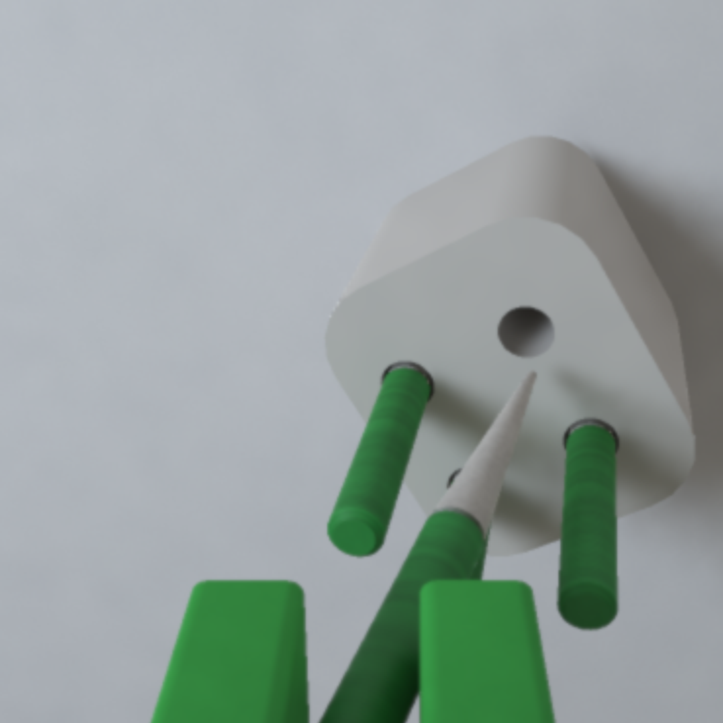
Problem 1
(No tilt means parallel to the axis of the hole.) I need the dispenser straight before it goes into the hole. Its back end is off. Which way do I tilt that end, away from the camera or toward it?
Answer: Toward the camera.
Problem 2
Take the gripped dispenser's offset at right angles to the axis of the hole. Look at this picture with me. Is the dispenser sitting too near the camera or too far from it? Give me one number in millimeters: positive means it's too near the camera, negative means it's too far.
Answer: -4.2 mm
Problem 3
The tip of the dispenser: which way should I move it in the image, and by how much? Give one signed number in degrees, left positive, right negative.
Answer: 10°
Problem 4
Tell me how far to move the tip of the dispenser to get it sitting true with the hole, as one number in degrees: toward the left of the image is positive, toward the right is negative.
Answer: 10°
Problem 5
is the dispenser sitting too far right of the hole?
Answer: yes
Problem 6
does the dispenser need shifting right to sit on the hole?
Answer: no
